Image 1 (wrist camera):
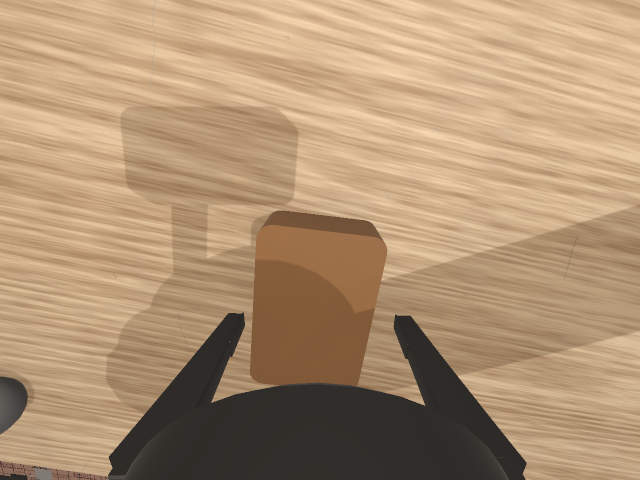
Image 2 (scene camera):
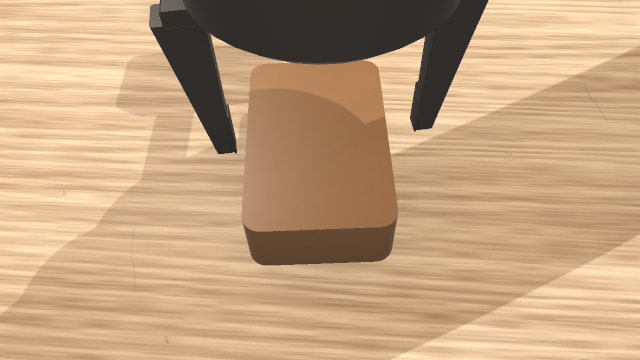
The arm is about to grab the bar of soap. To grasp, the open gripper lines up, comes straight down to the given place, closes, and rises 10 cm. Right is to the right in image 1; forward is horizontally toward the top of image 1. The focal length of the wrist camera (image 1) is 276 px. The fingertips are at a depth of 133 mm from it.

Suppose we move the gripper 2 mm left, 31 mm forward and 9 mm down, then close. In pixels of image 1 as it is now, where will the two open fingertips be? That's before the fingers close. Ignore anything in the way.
(239, 251) and (391, 254)

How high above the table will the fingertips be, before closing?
18 mm

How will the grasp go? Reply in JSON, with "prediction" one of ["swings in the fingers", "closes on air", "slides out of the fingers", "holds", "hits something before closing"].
{"prediction": "holds"}

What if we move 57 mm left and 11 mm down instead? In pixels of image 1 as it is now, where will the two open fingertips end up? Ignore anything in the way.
(139, 305) and (278, 307)

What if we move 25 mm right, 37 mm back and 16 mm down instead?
(300, 356) and (424, 358)
